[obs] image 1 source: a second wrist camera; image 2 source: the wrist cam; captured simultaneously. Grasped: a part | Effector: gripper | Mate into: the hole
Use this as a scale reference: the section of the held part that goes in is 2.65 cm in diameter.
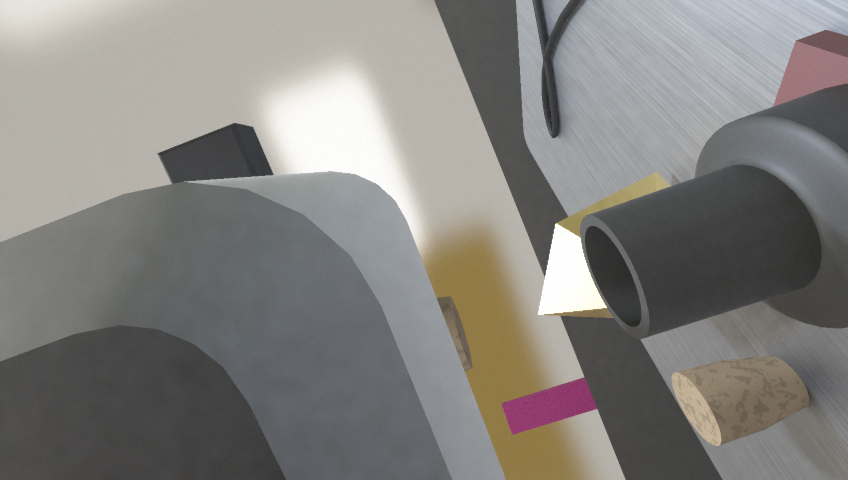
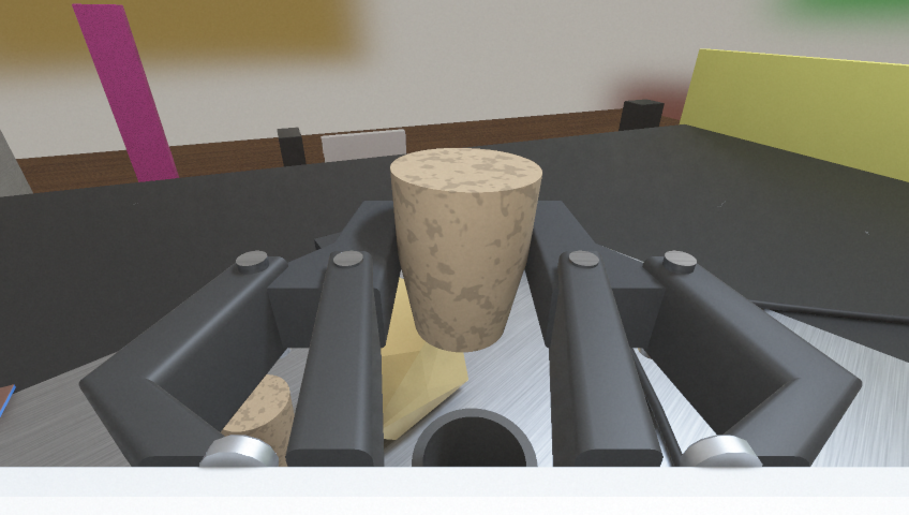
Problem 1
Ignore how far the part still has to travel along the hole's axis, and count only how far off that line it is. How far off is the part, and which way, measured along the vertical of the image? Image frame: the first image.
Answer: 2 mm toward the bottom

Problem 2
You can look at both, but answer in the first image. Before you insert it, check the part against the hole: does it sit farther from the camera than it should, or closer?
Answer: Farther

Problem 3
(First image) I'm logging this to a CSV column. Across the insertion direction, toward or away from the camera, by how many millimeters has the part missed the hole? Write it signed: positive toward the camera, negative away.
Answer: -7

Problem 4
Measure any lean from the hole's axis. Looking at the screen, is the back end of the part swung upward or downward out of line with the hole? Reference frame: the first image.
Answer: upward

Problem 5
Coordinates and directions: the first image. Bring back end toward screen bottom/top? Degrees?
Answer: Toward screen bottom, 2°
